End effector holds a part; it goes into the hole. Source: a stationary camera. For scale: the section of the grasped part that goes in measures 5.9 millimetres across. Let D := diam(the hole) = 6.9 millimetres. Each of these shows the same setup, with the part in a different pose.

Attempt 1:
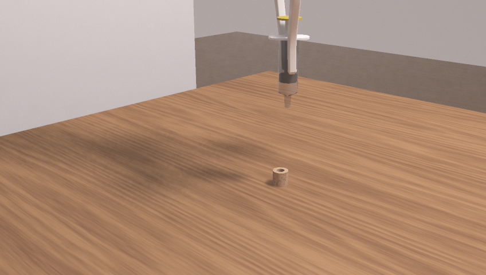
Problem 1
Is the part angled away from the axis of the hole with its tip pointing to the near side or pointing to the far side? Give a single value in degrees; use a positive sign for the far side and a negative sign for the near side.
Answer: 0
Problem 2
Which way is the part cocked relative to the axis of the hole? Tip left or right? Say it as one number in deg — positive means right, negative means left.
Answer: 0
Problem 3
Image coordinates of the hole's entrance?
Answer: (280, 170)

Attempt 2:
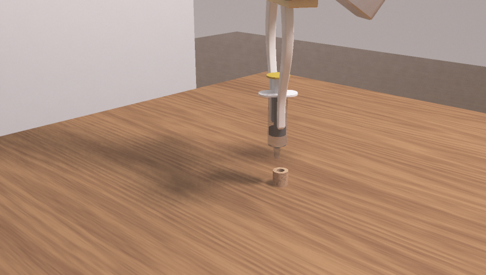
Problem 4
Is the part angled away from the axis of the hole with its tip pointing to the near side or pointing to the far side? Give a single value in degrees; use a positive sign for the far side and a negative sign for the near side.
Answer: 0
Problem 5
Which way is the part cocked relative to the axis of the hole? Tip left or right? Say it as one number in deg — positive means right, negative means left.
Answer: 0
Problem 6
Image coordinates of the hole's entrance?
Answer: (280, 170)

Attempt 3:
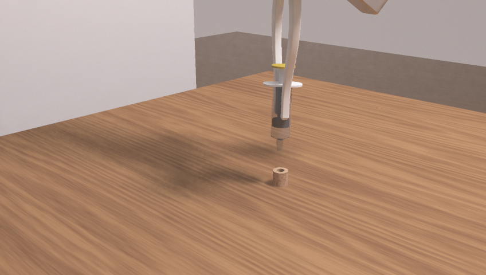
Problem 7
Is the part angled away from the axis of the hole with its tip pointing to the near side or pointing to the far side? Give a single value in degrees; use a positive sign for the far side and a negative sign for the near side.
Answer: -4
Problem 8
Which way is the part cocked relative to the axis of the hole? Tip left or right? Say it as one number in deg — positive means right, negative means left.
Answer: -2
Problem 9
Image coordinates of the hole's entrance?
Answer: (280, 170)

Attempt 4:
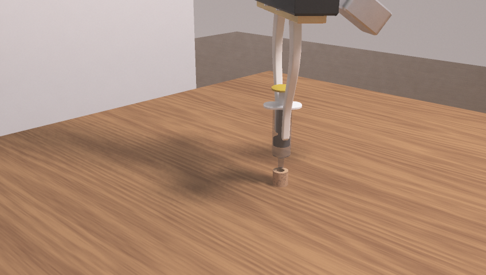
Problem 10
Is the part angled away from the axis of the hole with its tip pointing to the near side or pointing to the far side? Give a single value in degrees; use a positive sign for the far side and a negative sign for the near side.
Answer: 2
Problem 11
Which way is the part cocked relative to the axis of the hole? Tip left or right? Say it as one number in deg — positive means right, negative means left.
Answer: -1
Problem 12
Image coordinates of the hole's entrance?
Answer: (280, 170)

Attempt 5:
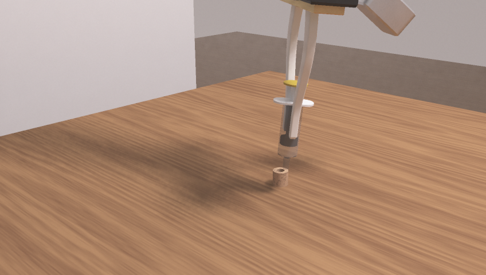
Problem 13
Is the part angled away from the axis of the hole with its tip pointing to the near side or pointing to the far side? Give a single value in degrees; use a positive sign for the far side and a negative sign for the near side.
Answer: -2
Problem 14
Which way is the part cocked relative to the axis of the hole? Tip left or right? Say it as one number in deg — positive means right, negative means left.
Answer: -5
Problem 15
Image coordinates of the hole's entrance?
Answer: (280, 170)
